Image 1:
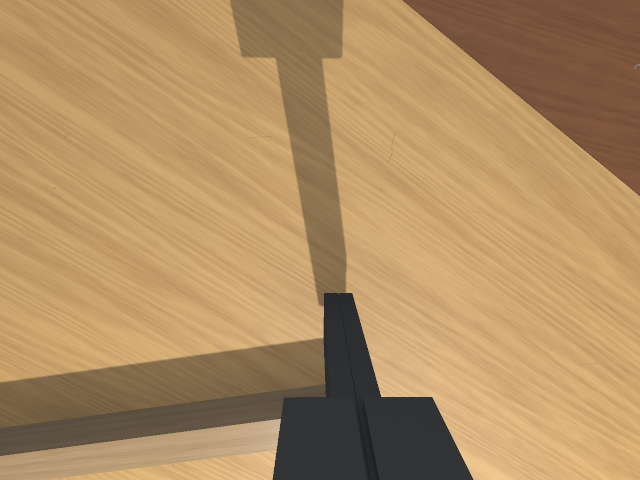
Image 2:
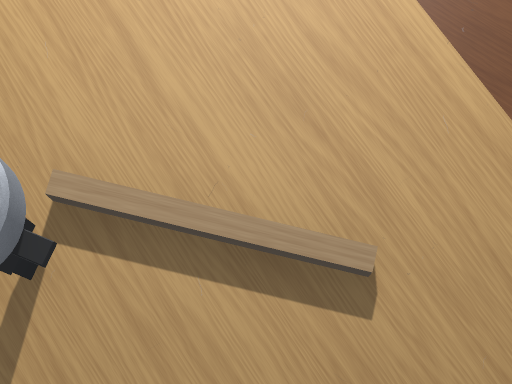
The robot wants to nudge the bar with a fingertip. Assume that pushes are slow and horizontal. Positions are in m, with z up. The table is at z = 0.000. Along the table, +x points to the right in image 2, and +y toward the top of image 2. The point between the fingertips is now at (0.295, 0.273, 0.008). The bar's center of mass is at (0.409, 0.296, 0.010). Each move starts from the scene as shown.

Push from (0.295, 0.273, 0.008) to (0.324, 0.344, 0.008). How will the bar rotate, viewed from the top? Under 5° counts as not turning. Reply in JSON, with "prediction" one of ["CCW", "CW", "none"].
{"prediction": "CW"}

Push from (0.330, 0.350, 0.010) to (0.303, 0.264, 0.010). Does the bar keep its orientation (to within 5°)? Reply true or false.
false

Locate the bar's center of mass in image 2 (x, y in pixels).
(210, 223)

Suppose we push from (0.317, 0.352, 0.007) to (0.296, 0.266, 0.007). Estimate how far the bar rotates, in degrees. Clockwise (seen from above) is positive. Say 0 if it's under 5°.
-26

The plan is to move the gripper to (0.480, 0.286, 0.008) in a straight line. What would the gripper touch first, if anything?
The bar

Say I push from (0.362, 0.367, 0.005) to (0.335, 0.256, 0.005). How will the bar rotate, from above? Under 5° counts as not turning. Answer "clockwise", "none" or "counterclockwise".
counterclockwise
